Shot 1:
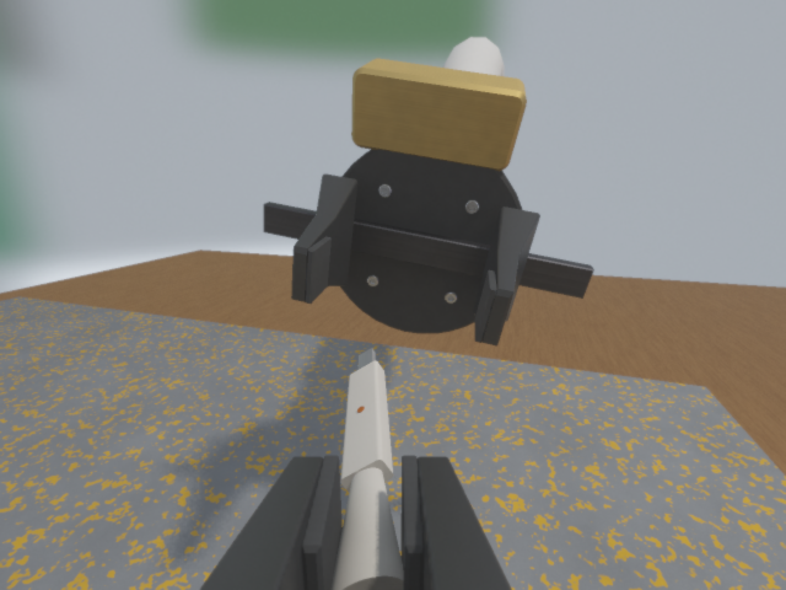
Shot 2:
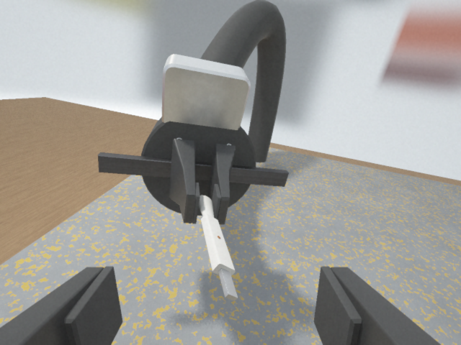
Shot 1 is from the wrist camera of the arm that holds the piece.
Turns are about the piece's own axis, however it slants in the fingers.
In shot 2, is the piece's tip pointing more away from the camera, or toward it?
toward
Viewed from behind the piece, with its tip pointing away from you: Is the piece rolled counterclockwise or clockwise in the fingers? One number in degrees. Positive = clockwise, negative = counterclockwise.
-31
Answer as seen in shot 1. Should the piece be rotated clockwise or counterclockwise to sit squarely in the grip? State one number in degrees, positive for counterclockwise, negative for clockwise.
-31
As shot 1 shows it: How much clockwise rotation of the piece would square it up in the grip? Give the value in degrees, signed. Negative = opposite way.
+31
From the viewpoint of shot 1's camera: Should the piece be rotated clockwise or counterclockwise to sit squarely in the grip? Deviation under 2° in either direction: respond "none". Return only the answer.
clockwise
